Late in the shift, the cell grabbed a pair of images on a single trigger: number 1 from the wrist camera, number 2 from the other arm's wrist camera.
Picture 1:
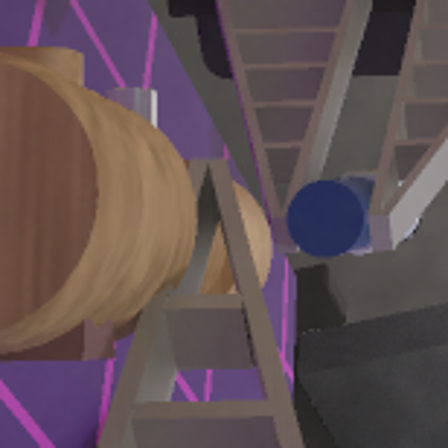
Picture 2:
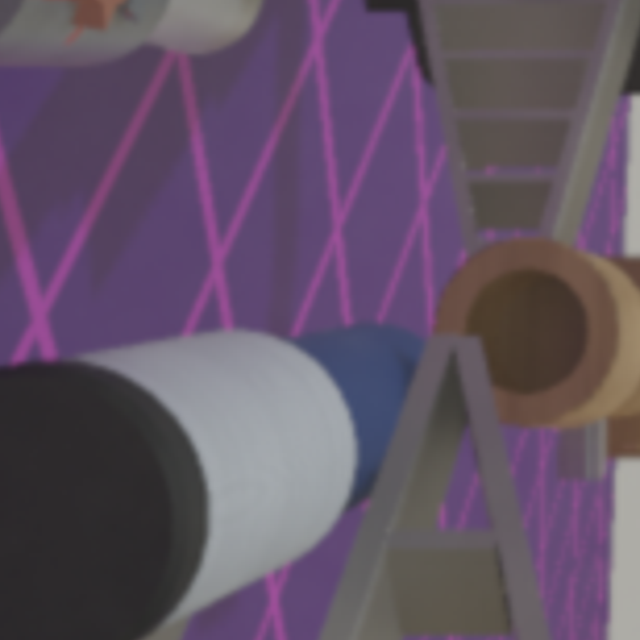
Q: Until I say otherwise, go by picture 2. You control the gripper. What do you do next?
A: Tilt the held attachment's back end 7 degrees toward the top of the picture, pivoting on its leading end. Move the held attachment 2.1 mm toward the bottom of the picture and 2.3 mm toward the viewer. Then push it straight on.
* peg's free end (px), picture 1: (325, 218)
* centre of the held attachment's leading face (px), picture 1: (190, 252)
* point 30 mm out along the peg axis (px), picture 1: (283, 226)
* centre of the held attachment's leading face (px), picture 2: (526, 331)
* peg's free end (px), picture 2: (372, 405)
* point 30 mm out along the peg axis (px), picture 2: (467, 373)
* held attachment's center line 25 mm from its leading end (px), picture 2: (579, 343)
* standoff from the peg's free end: 68.2 mm
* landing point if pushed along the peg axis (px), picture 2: (334, 387)
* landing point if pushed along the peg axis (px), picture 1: (307, 227)
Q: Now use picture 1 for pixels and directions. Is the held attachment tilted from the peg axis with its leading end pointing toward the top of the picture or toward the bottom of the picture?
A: down
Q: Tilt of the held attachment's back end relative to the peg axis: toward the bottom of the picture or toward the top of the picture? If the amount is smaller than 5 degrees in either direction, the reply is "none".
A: up
